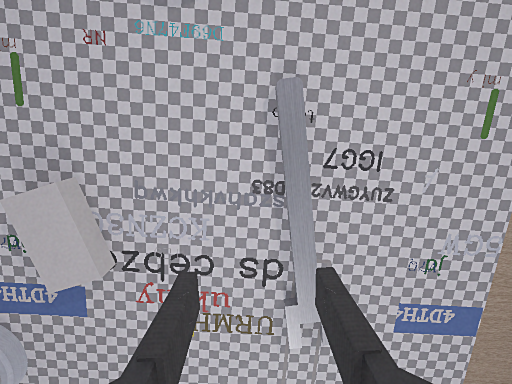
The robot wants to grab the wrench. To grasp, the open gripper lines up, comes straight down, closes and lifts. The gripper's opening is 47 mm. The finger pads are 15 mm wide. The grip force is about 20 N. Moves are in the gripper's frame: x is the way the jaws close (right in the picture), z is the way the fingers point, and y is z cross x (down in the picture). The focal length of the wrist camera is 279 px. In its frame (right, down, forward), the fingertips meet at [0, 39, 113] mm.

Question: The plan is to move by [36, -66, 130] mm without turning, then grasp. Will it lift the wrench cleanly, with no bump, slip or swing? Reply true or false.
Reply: false

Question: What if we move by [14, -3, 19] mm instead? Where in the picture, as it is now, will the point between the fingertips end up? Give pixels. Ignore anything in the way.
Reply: [286, 260]

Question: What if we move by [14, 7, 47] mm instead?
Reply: [280, 252]

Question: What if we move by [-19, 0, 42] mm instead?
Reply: [220, 246]

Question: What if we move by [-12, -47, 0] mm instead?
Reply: [222, 175]
